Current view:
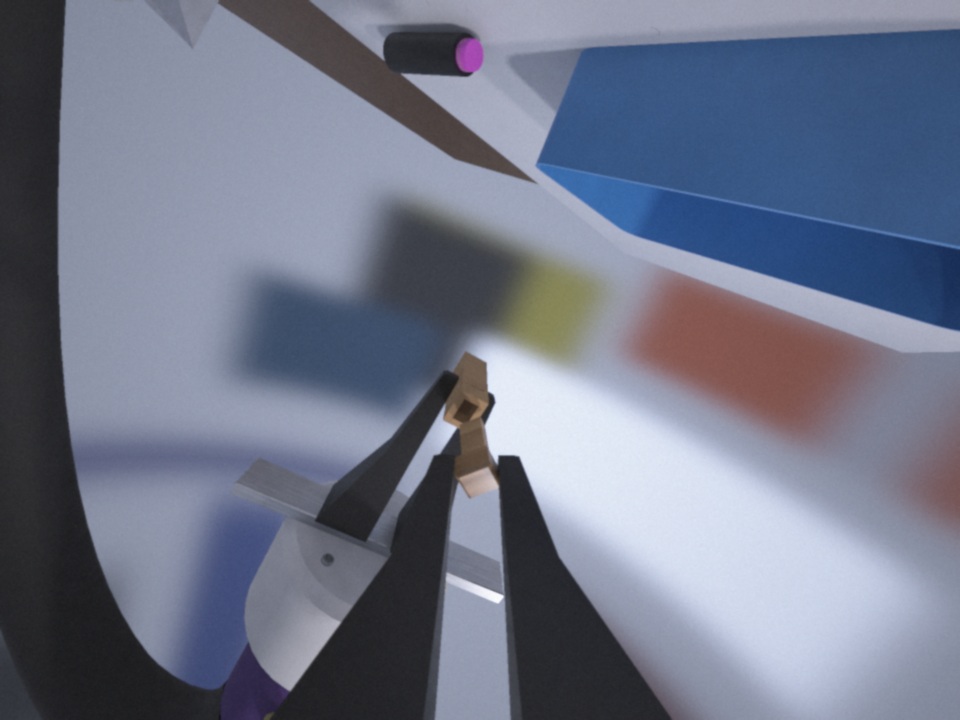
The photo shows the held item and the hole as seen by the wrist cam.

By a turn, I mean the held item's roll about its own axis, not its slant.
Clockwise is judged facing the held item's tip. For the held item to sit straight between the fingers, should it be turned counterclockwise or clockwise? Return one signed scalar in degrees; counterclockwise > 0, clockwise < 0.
23.4
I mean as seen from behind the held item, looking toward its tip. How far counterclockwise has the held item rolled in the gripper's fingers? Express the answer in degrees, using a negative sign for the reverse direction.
23.4
